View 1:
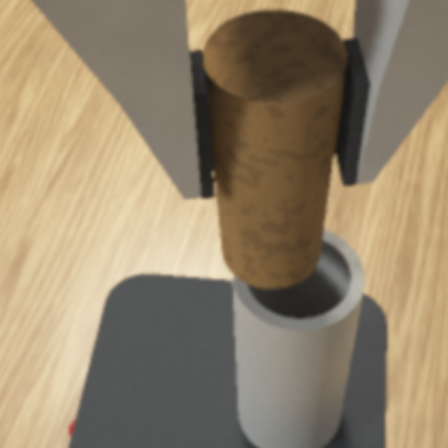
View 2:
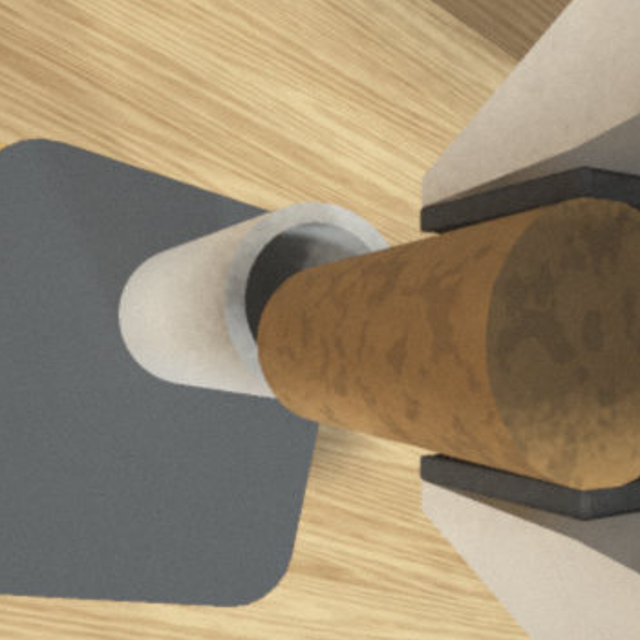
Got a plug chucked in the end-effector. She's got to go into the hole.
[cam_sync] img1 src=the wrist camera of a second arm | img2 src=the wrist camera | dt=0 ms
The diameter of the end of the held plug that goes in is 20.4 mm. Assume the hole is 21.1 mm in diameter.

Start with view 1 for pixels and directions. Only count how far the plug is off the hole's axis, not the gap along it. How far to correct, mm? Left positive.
-5.6 mm
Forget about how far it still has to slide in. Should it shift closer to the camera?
Yes
